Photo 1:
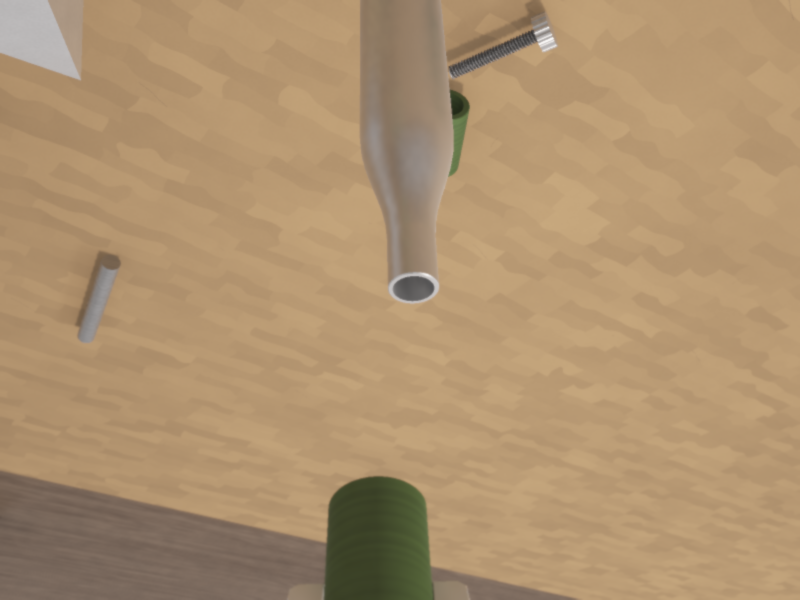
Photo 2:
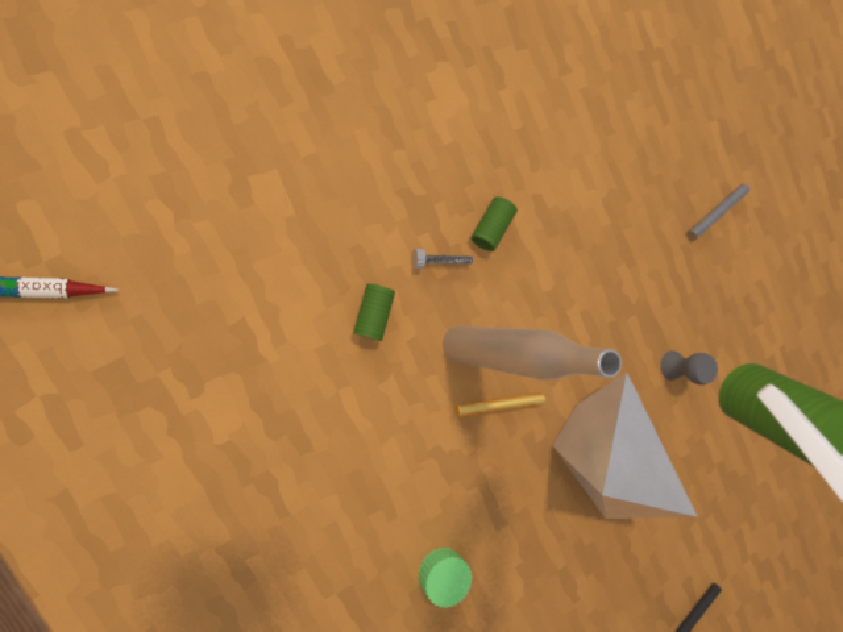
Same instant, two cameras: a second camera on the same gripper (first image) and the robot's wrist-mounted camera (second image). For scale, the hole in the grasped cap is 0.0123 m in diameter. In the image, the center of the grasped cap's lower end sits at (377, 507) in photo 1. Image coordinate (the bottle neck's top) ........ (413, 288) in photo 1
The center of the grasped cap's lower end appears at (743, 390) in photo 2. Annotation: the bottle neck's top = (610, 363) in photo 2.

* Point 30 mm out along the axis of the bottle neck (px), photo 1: (419, 420)
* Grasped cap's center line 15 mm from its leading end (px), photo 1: (378, 585)
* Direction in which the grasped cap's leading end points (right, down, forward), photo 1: [-0.03, -0.60, 0.80]
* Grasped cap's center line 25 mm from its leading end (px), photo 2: (828, 433)
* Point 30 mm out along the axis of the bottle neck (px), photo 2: (677, 372)
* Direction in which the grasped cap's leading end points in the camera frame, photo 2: [-0.19, -0.26, 0.95]
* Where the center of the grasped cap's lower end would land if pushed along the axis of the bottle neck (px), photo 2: (625, 373)
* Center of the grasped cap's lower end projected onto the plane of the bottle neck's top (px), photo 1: (375, 289)
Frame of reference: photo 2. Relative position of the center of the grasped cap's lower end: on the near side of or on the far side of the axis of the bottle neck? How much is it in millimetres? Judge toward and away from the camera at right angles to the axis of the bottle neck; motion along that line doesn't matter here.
Far side, 7.3 mm
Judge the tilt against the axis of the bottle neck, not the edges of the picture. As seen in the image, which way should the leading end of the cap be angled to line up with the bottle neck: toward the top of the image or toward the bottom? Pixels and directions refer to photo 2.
bottom
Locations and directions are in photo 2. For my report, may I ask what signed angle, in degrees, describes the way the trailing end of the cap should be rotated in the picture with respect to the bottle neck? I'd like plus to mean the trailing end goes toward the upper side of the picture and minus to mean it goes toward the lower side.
+16°
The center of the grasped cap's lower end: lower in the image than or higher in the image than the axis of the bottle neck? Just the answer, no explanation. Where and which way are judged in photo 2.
Lower
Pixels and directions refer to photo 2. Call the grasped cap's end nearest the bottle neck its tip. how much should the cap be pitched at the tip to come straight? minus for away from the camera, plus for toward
+6°
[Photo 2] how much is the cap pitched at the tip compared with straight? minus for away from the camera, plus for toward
-6°
